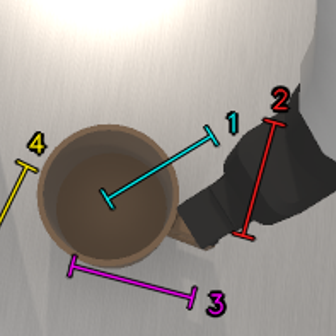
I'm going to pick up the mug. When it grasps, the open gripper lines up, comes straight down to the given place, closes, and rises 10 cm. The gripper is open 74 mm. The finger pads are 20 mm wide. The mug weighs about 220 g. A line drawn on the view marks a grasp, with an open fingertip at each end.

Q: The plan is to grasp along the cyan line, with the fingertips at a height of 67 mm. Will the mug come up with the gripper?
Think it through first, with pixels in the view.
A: Open fingertips: (107, 199) and (211, 135)
Way in: clear.
The fingers overlap it by 19 mm from their tips.
Width at the pads: 4 mm
Once gripped, the pads press on it about 10° from head-on.
Weight: about 220 g
Center of mass: (118, 205), 35 mm horizontally from the middle of where it's gripped
The pads can hold that.
Answer: Yes
